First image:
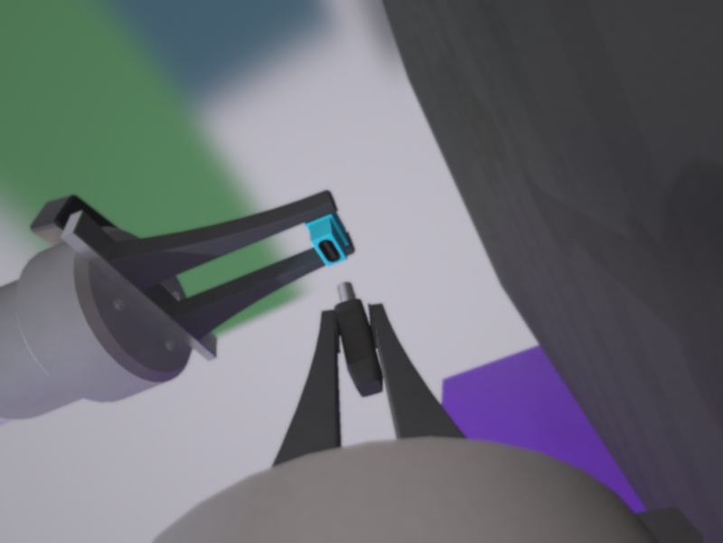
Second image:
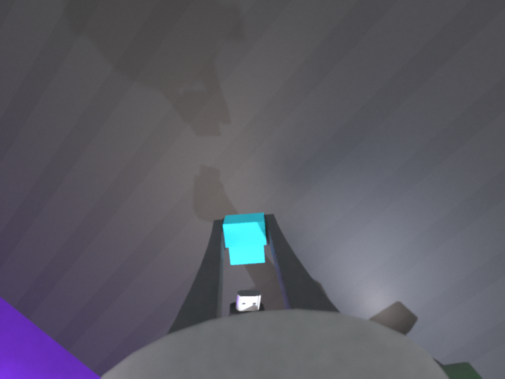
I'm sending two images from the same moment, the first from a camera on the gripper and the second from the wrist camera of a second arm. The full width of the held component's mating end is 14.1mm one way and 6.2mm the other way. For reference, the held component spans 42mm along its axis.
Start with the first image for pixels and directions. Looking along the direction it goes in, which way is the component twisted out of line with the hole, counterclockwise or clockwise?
It's twisted 9° clockwise out of line.
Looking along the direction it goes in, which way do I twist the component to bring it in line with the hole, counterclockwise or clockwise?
Twist it 9° counterclockwise.
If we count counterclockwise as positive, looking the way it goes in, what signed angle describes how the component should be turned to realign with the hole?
9°
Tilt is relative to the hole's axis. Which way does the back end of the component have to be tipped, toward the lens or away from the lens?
Toward the lens
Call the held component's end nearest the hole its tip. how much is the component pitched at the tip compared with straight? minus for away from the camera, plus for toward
+10°
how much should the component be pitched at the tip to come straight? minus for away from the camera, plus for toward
-10°
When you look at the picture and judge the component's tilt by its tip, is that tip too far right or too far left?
The tip is too far left.
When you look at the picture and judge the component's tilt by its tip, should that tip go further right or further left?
The tip should go further right.
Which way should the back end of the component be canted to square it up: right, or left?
It should be canted left.
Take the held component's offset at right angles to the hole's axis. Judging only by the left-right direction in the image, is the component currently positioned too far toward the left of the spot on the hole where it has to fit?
No
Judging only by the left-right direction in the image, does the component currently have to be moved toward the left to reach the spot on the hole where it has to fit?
Yes
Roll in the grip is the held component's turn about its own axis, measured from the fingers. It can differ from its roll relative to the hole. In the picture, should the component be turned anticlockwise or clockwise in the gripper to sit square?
clockwise
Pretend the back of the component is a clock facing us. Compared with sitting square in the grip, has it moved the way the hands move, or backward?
It has moved backward, 7°.
